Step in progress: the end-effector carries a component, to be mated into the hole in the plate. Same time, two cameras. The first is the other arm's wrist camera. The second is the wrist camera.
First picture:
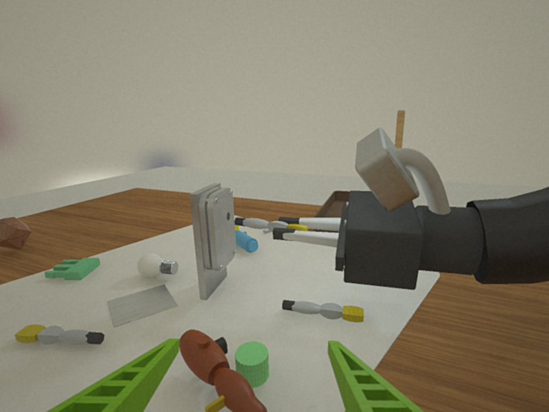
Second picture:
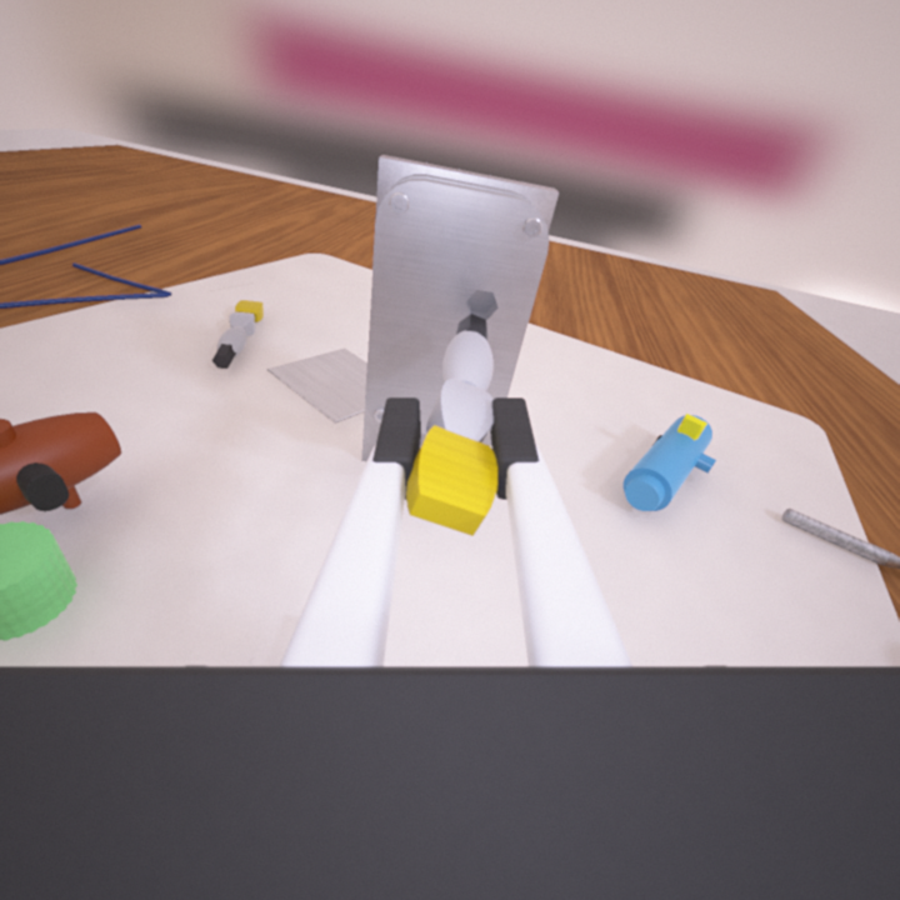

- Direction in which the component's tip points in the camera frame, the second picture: [0.09, -0.61, 0.79]
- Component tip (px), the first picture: x=236, y=221
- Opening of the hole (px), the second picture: x=482, y=305
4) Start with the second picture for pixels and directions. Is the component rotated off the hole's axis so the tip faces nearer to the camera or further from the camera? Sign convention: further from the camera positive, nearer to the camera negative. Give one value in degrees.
0
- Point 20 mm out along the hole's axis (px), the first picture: x=248, y=217
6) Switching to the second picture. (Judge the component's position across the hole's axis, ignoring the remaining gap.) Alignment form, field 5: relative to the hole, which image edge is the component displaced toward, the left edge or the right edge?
Left edge
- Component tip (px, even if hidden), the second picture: x=473, y=327
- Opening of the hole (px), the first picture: x=228, y=216
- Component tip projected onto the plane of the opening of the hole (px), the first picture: x=227, y=220
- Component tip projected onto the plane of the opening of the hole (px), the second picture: x=472, y=315
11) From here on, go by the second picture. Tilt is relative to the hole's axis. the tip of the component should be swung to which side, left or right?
left
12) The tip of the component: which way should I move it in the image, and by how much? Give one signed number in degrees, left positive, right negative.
5°
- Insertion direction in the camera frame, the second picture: [0.00, -0.60, 0.80]
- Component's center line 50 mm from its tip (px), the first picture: x=287, y=227
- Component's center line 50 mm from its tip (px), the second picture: x=457, y=444
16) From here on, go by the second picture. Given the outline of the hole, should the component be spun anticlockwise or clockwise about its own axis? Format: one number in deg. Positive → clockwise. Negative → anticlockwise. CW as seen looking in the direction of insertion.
-12
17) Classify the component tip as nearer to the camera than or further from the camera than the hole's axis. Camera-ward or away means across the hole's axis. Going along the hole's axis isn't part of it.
Further
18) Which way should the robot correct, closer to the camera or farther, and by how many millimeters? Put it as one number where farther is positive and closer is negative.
-2.7 mm
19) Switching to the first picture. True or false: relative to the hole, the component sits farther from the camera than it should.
False
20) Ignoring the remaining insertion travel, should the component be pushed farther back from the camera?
Yes.
